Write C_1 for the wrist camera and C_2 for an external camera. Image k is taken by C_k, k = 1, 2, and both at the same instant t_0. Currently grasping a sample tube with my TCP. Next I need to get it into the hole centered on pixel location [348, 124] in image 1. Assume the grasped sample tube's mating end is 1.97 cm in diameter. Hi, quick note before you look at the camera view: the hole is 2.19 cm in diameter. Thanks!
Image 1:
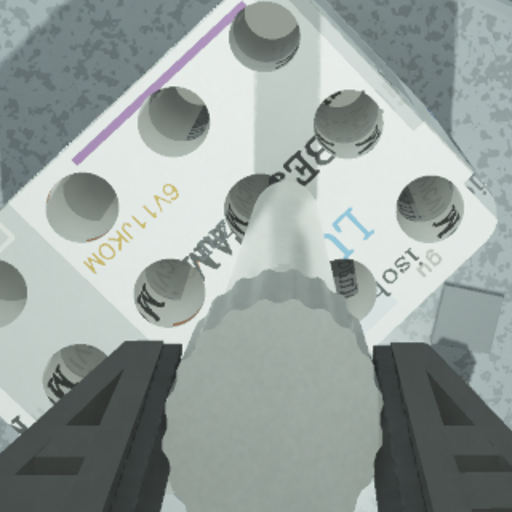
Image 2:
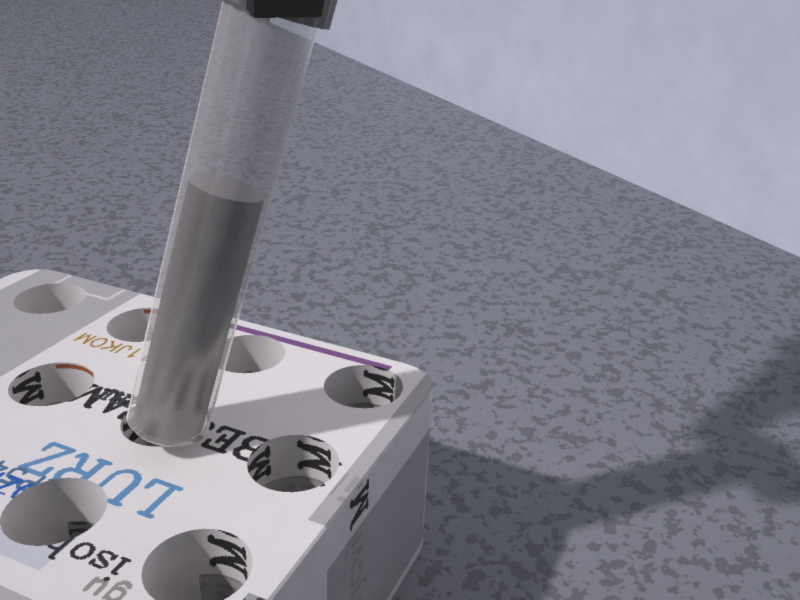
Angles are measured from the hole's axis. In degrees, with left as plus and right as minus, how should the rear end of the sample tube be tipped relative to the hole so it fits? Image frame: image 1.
+2°
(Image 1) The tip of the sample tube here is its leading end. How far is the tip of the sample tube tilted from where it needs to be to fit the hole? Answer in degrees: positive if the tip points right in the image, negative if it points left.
-2°
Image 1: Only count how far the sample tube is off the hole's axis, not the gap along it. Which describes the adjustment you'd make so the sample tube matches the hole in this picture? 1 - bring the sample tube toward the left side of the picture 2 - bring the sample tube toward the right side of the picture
2
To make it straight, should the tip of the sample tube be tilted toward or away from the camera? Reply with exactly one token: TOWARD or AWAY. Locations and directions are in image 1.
TOWARD
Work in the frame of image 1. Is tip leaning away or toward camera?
away
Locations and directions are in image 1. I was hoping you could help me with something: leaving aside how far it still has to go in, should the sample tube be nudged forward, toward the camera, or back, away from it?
forward
